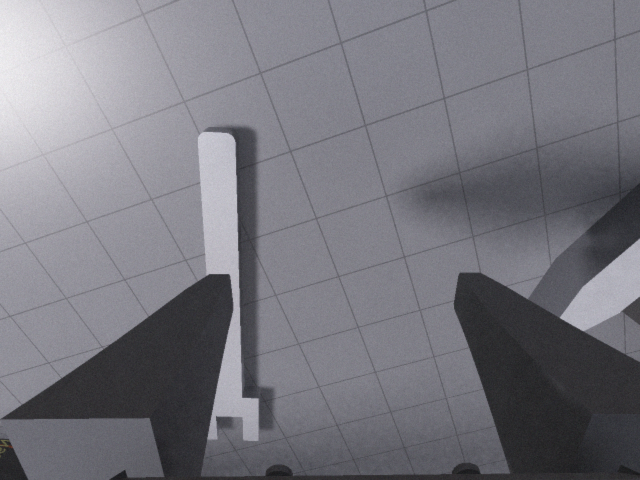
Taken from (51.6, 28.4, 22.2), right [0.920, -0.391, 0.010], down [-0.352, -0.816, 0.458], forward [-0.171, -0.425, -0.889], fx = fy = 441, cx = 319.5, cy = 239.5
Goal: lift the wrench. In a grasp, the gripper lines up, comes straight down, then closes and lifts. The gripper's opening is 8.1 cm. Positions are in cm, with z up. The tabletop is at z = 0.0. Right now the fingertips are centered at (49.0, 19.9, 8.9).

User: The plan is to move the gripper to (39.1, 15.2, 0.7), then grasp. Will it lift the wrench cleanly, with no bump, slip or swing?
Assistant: Yes
